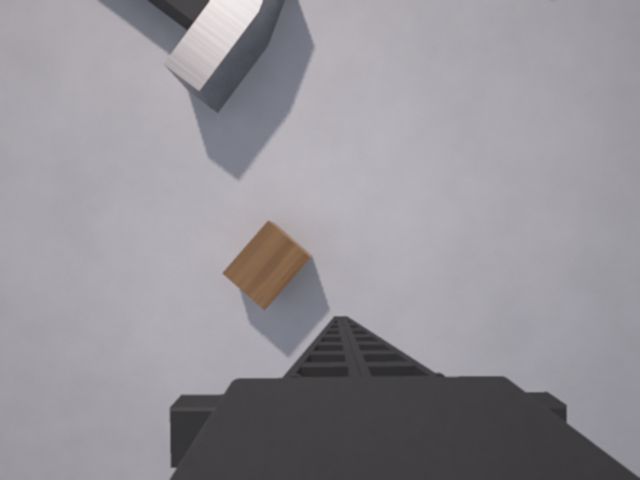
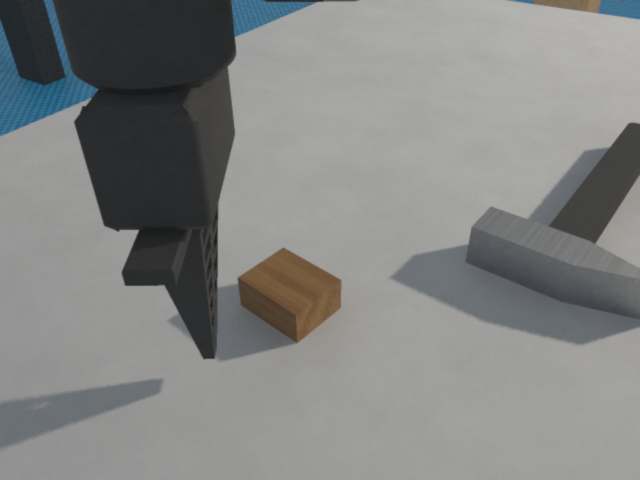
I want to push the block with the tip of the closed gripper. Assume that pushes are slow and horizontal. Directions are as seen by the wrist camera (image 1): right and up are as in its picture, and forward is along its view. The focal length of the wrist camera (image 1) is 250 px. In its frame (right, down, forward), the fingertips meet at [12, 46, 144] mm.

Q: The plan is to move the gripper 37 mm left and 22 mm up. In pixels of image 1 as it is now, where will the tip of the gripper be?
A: [276, 281]

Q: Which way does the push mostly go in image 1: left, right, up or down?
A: left

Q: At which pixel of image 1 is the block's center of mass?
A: [269, 263]

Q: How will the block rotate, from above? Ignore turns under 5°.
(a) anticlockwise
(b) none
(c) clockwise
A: c
